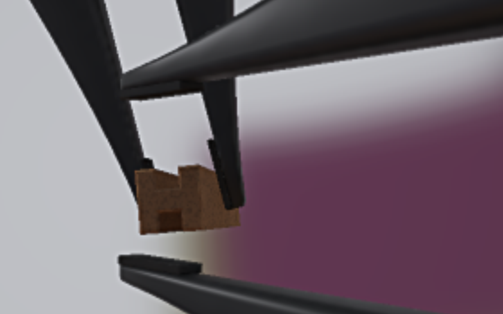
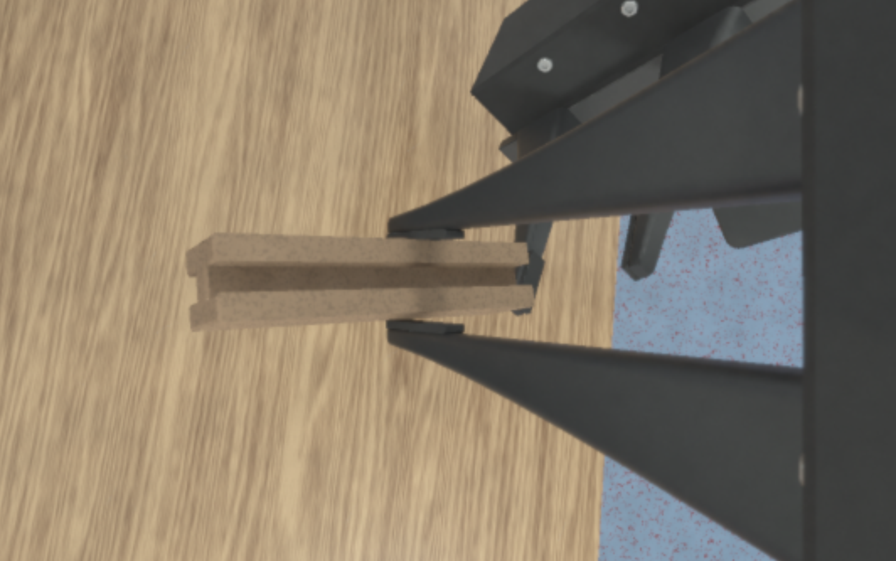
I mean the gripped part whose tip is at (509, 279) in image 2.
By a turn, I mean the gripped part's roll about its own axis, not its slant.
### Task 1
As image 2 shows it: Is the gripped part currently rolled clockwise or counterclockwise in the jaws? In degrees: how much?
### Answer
counterclockwise, 10°
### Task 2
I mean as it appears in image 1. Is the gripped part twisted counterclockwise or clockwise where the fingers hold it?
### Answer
clockwise
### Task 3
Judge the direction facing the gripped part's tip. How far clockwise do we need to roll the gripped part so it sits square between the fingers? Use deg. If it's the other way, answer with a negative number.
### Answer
-10
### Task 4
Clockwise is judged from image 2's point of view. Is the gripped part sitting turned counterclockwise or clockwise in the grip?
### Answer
counterclockwise
